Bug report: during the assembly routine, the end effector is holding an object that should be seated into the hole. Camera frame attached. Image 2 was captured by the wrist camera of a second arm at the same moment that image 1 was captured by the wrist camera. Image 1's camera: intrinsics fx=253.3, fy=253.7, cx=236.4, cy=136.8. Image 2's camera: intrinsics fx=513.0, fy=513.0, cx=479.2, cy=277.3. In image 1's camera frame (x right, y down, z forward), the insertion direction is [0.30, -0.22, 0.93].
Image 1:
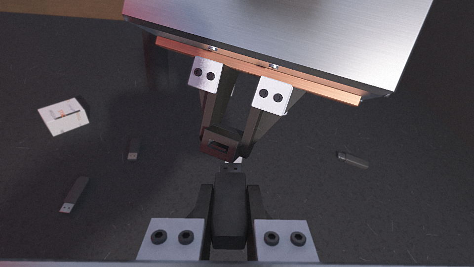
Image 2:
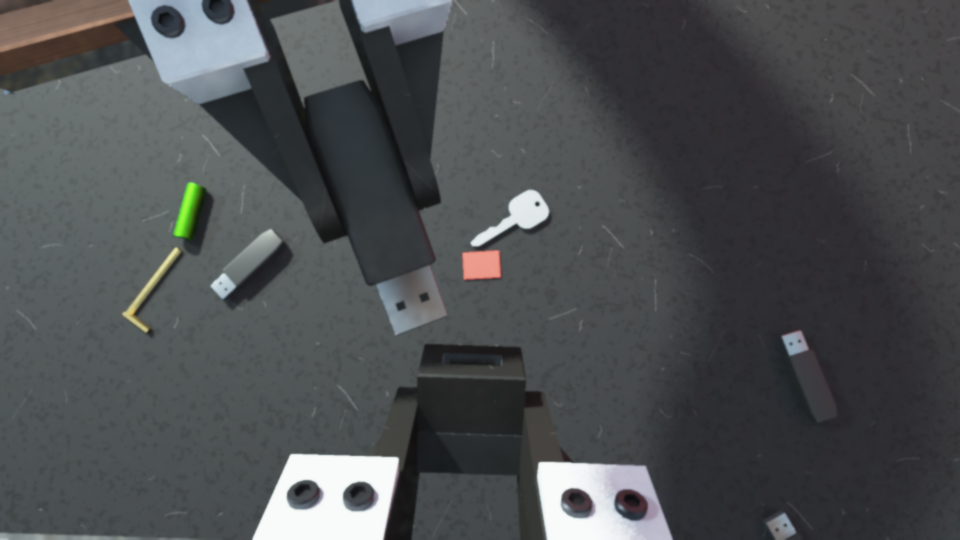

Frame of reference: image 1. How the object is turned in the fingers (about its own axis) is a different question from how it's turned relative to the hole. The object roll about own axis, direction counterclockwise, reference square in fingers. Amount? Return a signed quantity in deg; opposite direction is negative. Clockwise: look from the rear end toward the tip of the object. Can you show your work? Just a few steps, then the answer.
Across its tip, its midline runs from (219, 165) to (241, 166)
Square in the fingers, that would run from (219, 165) to (241, 166)
So it's rolled about 0°
Final answer: 0

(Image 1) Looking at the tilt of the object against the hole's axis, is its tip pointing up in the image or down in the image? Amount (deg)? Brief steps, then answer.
Tip at (230, 165)
50 mm back along its center line: (228, 240)
If it were straight, that would be at (187, 209)
The difference has a component of 30.1 px down in the image
At about 2.38 px/mm, that's 30.1 / 2.38 = 12.6 mm
Its rear end leans asin(12.6 / 50) = 15° that way, so its tip points up in the image
Final answer: 15° up

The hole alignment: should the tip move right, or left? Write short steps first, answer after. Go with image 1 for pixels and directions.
Tip at (230, 165), hole at (218, 146)
Gap along the axis ≈ 4.9 mm
Pushed straight in, it lands at (233, 163)
Its miss has a component of 15.2 px right
Scale that way ≈ 1.65 px/mm
Offset = 15.2 / 1.65 = 9.2 mm
Final answer: left

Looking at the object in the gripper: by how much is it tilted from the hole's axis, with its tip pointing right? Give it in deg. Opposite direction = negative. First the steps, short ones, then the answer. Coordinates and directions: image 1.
Tip at (230, 165)
50 mm back along its center line: (228, 240)
If it were straight, that would be at (187, 209)
The difference has a component of 37.3 px right
At about 2.49 px/mm, that's 37.3 / 2.49 = 15.0 mm
Its rear end leans asin(15.0 / 50) = 17° that way, so its tip points left
Final answer: -17

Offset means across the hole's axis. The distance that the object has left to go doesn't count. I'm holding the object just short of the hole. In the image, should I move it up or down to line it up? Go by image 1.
up

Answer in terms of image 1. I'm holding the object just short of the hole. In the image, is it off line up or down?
down

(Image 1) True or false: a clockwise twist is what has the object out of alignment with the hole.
False

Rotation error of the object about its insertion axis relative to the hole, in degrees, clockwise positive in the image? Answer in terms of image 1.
-12

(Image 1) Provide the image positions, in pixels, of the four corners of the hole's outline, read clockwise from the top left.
(209, 139), (228, 146), (226, 154), (207, 146)

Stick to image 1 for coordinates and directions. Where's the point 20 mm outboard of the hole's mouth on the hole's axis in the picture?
(203, 156)

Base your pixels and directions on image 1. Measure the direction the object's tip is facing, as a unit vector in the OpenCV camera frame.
[-0.01, -0.47, 0.88]

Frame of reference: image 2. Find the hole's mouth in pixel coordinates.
(472, 359)

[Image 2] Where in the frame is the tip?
(421, 324)

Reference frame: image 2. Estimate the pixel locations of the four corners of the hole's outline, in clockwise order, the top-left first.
(443, 353), (501, 355), (502, 366), (442, 364)

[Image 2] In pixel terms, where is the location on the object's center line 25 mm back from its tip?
(380, 215)

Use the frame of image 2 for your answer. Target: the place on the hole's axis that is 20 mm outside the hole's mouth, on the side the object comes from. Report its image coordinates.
(475, 268)

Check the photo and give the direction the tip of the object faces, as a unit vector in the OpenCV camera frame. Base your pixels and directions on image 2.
[0.32, 0.93, 0.15]

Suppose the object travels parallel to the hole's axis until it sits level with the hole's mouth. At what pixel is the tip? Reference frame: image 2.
(421, 344)
